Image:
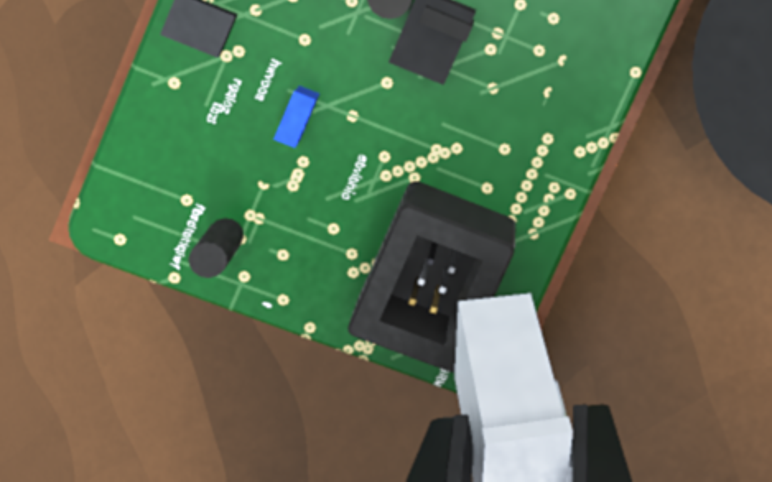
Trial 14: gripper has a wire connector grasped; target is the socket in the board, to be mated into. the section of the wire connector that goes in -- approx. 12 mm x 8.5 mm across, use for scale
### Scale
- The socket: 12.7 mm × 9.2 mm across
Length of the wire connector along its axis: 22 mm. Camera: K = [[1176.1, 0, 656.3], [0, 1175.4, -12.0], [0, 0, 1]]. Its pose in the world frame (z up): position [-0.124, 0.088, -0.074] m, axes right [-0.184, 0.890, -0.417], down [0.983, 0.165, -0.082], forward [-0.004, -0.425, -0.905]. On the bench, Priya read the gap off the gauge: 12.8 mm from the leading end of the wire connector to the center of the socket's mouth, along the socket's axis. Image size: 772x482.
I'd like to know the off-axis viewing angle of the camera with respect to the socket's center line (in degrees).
24

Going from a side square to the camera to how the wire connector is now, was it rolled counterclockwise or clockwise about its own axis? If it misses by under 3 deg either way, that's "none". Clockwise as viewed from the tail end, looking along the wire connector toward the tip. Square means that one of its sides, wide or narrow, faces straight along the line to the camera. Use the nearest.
Clockwise

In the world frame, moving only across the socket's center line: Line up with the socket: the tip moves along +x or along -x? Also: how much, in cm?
0.14 cm +x

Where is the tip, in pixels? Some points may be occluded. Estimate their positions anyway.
[491, 334]

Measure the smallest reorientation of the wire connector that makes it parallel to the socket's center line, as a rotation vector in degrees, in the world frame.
[15, -15, 7]

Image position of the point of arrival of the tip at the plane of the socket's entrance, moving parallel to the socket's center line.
[495, 290]

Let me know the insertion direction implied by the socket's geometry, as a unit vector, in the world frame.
[-0.14, -0.53, -0.84]

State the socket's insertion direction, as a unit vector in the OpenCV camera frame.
[-0.10, -0.16, 0.98]

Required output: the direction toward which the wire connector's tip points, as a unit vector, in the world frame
[-0.41, -0.68, -0.61]

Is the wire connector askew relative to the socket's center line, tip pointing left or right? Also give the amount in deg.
14 deg left

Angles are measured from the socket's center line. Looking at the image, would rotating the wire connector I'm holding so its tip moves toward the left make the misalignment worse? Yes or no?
Yes

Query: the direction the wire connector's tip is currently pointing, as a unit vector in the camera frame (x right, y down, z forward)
[-0.28, -0.47, 0.84]

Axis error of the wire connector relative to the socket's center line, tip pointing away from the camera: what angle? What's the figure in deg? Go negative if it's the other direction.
-17

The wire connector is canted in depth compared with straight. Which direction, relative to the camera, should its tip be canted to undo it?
Away from the camera

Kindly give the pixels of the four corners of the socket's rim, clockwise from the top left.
[416, 235], [483, 260], [444, 345], [378, 320]

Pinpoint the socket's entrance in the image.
[430, 290]

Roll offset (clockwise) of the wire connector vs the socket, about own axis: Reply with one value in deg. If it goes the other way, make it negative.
-21

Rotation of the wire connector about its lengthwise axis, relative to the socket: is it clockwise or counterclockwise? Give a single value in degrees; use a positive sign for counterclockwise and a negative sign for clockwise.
21

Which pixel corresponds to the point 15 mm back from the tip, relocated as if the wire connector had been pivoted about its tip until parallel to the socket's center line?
[486, 396]

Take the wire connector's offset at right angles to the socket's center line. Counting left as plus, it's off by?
-8.3 mm

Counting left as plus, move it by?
8.3 mm

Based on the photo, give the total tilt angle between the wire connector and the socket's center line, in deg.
22
